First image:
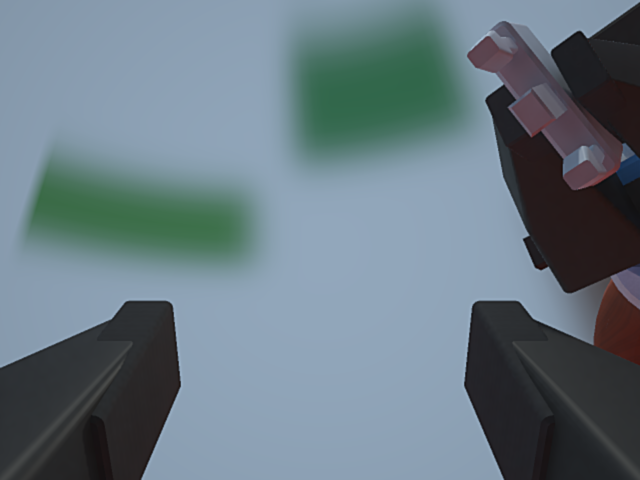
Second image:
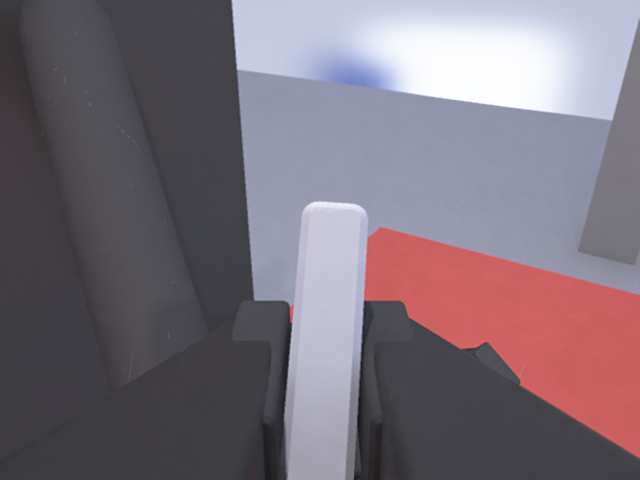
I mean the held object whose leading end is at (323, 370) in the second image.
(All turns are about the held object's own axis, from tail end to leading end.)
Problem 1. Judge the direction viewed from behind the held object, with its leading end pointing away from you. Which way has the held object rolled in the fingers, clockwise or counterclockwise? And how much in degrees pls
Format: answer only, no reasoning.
Clockwise, 4°
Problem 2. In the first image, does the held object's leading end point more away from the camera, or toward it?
Toward
